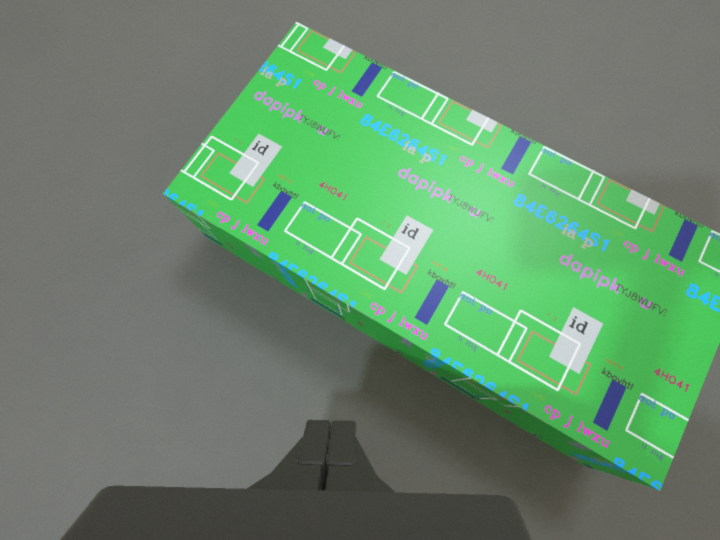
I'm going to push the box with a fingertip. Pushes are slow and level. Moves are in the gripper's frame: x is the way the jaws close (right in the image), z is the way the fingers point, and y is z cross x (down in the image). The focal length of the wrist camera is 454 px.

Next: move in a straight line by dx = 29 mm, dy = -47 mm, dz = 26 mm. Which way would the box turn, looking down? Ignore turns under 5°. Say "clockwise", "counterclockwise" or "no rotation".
no rotation

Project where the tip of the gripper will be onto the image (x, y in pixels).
(426, 264)

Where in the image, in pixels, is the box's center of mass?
(440, 244)

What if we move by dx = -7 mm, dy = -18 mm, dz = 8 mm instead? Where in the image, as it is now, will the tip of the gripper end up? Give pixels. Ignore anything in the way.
(311, 366)

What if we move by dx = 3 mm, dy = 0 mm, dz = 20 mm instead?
(346, 401)
